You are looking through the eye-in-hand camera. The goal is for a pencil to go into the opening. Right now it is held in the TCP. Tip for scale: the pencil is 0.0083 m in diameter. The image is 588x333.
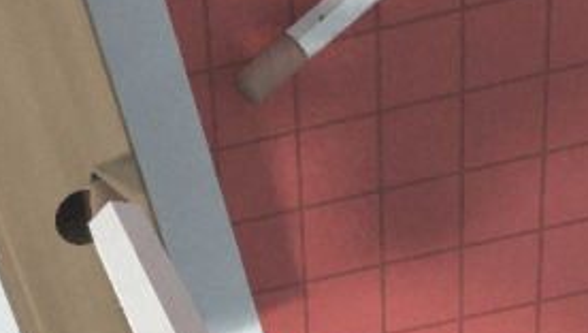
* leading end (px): [93, 175]
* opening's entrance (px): [83, 217]
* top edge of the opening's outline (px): [86, 189]
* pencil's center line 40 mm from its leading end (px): [149, 291]
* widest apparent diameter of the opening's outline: 59 px
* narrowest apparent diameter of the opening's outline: 52 px
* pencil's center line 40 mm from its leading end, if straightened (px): [170, 249]
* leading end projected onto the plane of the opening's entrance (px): [87, 170]
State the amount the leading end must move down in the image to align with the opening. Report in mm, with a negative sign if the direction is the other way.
7.4
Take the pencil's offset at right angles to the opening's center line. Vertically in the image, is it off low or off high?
High
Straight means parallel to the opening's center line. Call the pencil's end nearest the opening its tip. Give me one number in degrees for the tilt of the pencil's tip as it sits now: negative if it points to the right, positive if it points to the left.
-2.5°
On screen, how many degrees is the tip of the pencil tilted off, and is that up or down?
8.0°, up
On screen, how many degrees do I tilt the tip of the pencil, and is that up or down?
8.0°, down
